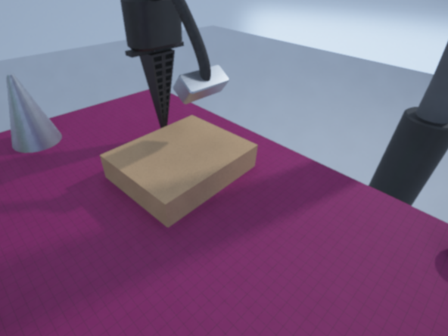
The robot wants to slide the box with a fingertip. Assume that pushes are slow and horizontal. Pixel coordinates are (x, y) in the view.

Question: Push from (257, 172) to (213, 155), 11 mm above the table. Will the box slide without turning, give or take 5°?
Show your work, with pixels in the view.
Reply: In the view, it goes mostly left.
The center of mass is at (182, 160). Projected to the push's height, it's at (182, 165).
The push's line passes above the center of mass.
Pushing left, above the center of mass, turns it counterclockwise.
Answer: No.
